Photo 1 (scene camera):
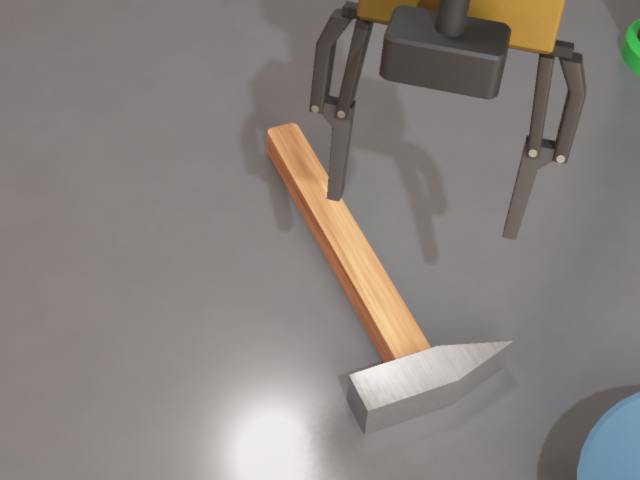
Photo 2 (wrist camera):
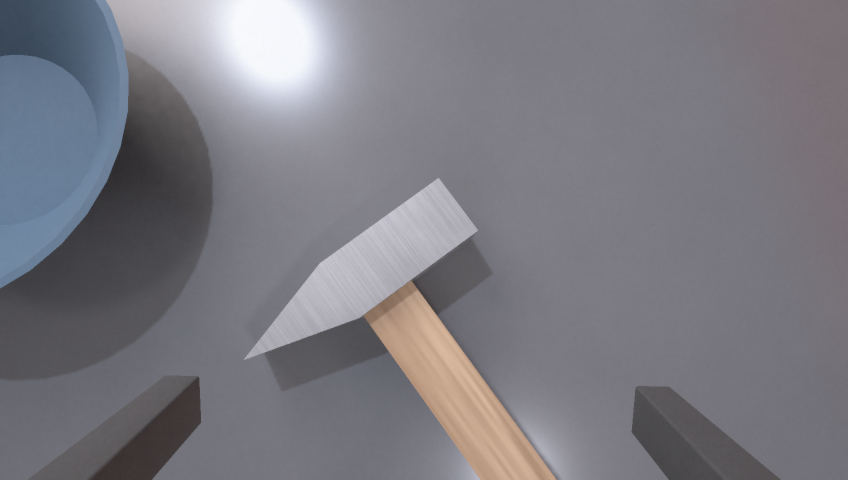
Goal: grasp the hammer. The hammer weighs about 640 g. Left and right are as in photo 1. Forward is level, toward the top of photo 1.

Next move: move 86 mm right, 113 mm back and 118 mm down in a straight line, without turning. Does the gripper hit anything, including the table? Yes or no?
Yes
